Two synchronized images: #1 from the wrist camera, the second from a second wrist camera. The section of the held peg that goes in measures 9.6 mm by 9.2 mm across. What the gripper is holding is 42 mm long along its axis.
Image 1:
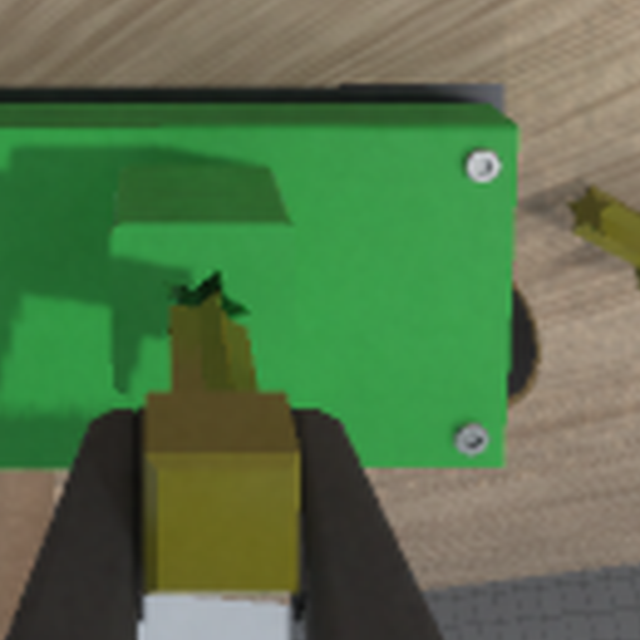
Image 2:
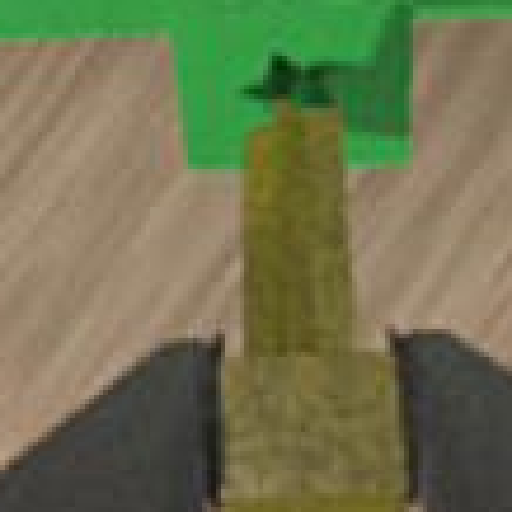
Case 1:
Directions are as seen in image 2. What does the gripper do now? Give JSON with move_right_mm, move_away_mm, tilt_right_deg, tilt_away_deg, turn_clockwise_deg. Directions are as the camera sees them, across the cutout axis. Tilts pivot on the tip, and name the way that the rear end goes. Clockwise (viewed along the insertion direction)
{"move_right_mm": 0.0, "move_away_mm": 0.1, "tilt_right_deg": 0, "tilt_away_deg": 0, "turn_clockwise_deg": 0}
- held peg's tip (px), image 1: (204, 327)
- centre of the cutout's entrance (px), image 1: (203, 310)
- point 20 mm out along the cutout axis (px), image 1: (210, 384)
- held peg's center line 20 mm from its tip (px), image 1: (211, 407)
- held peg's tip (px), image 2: (295, 129)
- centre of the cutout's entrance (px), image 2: (294, 91)
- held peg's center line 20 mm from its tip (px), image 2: (304, 305)
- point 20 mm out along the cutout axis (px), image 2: (301, 258)
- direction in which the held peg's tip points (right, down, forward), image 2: [-0.02, -0.69, 0.73]
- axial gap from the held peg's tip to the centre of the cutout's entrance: 5 mm
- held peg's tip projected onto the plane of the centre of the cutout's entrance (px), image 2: (293, 91)
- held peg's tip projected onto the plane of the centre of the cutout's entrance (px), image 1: (203, 311)
